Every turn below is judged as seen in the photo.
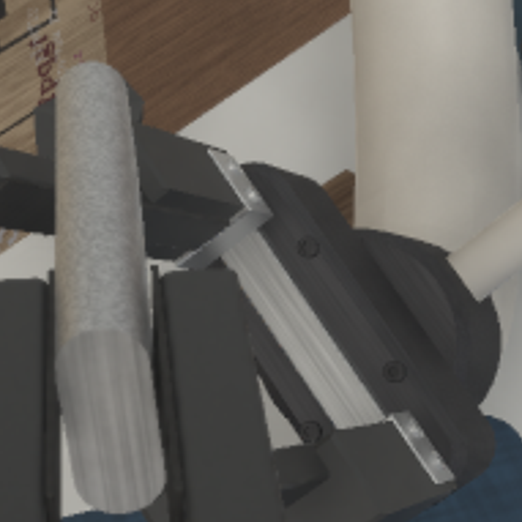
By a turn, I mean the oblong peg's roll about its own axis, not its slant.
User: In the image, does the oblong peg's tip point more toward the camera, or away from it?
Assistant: Away
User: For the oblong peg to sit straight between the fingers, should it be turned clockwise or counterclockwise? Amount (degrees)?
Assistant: Clockwise, 4.9 deg
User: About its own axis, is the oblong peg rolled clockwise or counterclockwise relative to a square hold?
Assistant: Counterclockwise
